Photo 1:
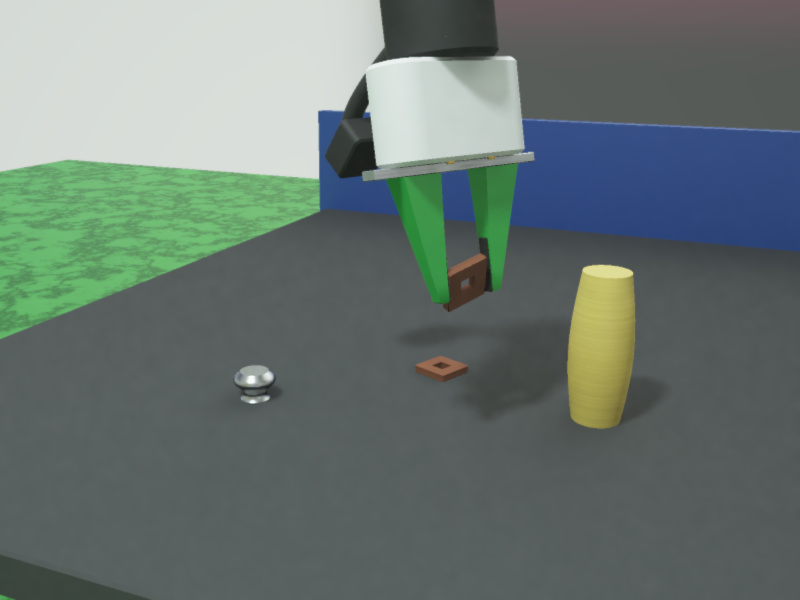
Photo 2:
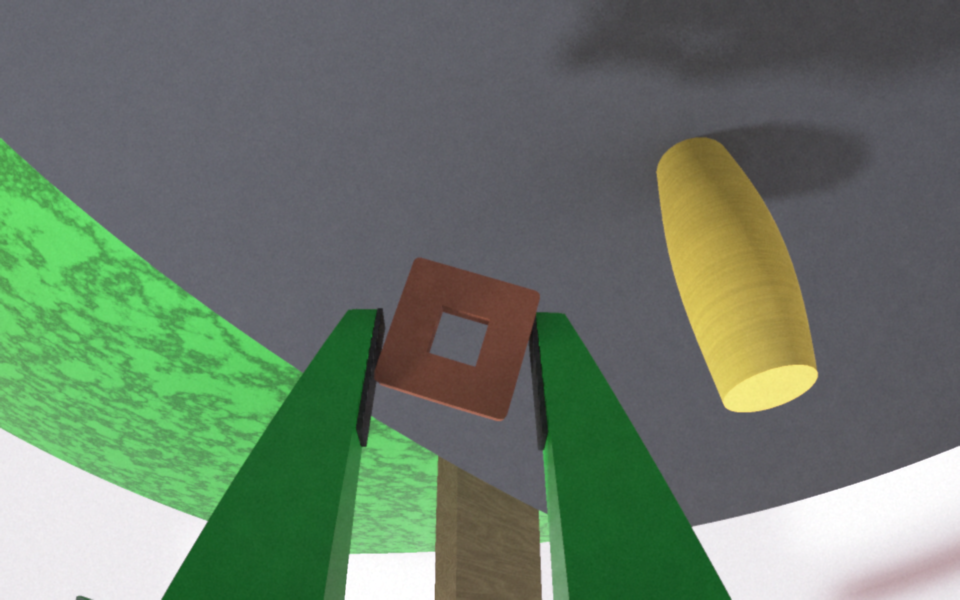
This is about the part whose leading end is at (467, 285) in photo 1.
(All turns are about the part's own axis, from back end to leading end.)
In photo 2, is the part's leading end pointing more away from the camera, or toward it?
Away
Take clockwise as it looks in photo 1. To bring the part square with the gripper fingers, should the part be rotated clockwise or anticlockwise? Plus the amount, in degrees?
16° clockwise
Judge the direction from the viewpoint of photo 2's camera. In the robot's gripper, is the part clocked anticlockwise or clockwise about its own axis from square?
Clockwise
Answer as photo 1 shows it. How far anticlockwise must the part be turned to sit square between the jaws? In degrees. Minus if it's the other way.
-16
